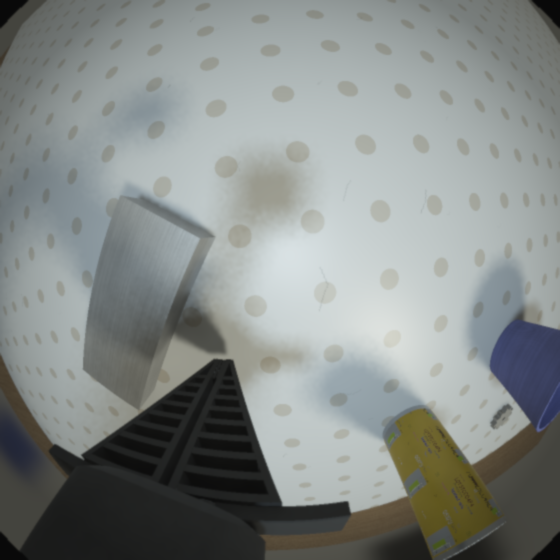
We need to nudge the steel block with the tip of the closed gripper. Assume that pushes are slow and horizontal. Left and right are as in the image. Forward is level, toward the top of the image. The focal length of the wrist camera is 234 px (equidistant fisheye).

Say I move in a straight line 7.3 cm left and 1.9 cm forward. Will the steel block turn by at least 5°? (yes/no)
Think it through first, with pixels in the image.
The push goes from (224, 365) to (124, 330).
In the image, it goes mostly left.
The center of mass is at (132, 313).
The push's line passes below the center of mass.
Pushing left, below the center of mass, turns it clockwise.
Answer: yes
